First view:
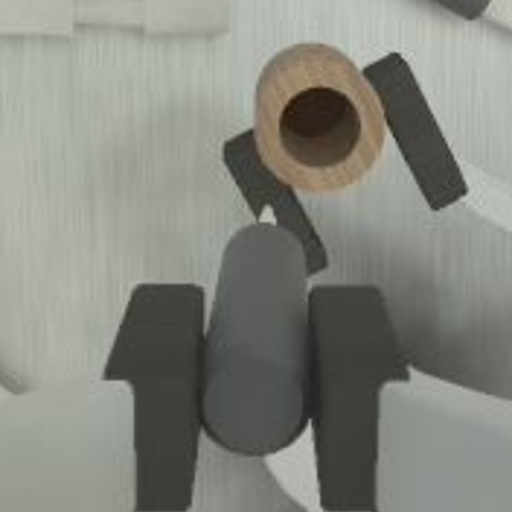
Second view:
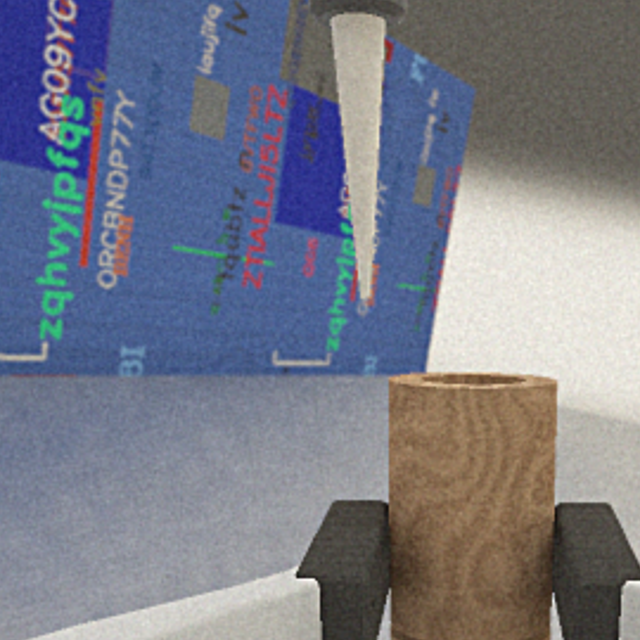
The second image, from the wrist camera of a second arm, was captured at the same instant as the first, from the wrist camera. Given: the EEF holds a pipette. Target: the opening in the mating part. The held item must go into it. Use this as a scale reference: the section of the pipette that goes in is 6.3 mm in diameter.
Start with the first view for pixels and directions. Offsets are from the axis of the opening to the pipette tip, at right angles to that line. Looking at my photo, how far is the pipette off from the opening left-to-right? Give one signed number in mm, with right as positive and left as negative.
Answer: -8.8 mm
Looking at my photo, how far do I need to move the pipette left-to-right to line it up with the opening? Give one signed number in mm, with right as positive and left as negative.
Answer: +8.8 mm
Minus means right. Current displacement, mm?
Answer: 8.8 mm
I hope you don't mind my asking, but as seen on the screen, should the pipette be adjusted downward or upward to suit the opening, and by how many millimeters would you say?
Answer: Upward, 11.6 mm
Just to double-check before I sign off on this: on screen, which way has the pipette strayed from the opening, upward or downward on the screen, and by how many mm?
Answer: Downward, 11.6 mm
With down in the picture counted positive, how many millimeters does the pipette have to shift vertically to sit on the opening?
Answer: -11.6 mm
